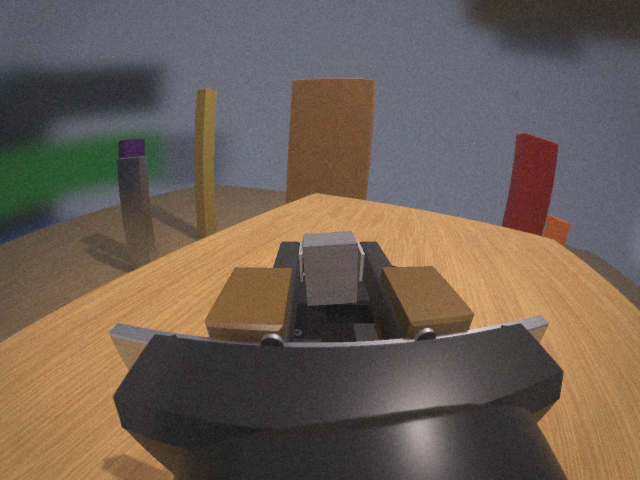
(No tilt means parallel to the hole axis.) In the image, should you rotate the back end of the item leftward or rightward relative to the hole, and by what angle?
Rightward, 7.3°

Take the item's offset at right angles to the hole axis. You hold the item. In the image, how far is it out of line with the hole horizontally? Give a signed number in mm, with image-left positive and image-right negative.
+11.0 mm

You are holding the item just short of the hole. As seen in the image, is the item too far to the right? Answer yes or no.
No
